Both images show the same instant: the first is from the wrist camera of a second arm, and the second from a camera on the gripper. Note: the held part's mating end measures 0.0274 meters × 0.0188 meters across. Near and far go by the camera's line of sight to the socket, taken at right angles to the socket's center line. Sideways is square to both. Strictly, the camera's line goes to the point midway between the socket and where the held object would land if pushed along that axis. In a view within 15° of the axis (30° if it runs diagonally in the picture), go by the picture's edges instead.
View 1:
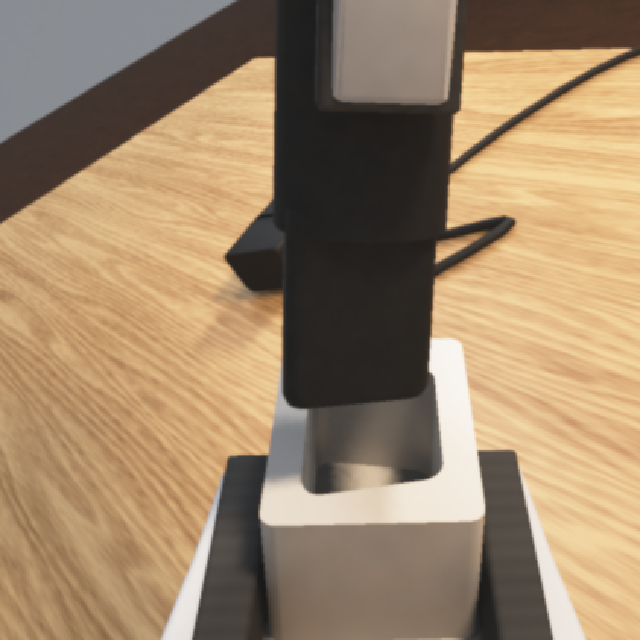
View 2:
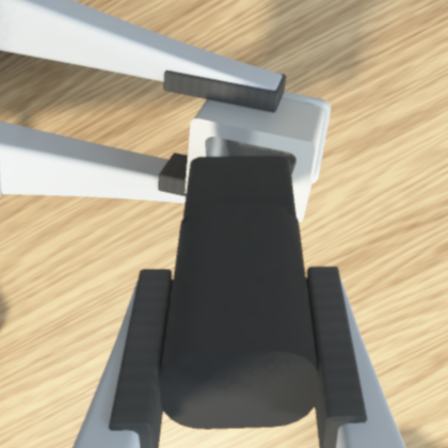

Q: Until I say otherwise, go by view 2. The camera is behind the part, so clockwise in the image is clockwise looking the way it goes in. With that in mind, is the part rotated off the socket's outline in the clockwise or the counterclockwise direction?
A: It's rotated off in the counterclockwise direction.

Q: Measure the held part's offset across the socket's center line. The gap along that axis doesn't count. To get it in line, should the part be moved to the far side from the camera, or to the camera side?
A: To the far side from the camera, 2.9 mm.

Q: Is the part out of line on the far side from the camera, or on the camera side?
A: On the camera side, 2.9 mm.
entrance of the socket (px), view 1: (373, 419)
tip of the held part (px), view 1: (351, 362)
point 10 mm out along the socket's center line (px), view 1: (373, 364)
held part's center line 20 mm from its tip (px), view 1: (356, 224)
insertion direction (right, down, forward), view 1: [-0.02, 0.89, 0.46]
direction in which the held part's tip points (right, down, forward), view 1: [-0.05, 0.97, 0.23]
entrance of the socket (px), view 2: (247, 171)
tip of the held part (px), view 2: (240, 182)
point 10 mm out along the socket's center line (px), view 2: (239, 190)
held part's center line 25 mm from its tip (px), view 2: (240, 245)
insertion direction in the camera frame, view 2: [0.19, -0.38, 0.90]
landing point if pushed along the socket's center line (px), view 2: (248, 163)
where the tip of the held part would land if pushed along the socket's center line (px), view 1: (351, 420)

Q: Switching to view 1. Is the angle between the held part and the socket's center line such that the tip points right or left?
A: left

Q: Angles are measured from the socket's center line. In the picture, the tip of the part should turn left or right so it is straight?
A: right
